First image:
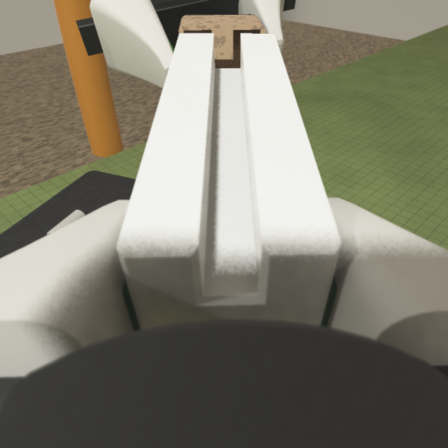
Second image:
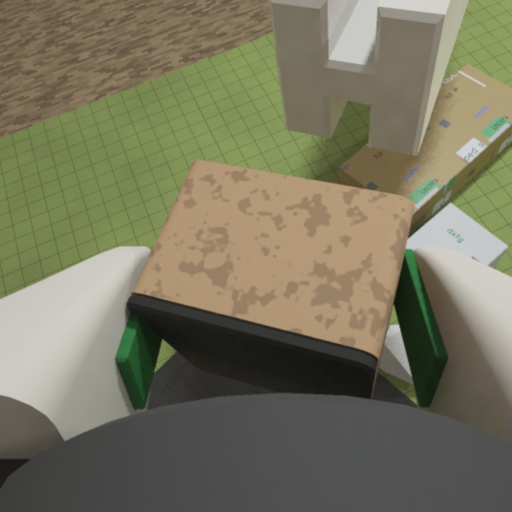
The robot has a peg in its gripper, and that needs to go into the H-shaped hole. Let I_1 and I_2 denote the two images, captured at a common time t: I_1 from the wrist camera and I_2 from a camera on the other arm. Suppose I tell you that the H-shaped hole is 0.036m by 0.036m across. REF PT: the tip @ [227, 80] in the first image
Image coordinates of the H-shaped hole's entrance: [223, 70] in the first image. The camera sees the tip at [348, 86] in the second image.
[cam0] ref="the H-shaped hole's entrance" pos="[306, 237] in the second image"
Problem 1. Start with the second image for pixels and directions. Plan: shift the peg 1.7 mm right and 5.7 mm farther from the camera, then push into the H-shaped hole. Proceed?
No. Tilt the peg's back end 4 degrees left and 4 degrees closer to the camera, pivoting on its tip. Then make that move, and slide it straight in.
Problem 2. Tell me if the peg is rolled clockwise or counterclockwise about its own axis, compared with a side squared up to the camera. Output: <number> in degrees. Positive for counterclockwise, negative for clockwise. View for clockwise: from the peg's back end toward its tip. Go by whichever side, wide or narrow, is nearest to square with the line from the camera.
-20
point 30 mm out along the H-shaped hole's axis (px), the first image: [226, 89]
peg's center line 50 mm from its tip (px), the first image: [228, 140]
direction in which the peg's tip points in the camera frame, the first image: [-0.04, -0.68, 0.73]
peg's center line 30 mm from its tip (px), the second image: [384, 9]
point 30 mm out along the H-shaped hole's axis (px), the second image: [342, 128]
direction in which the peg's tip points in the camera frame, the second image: [-0.35, 0.83, -0.43]
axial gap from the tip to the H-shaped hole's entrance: 37.0 mm
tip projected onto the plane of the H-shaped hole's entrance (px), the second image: [302, 222]
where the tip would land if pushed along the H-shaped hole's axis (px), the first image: [223, 57]
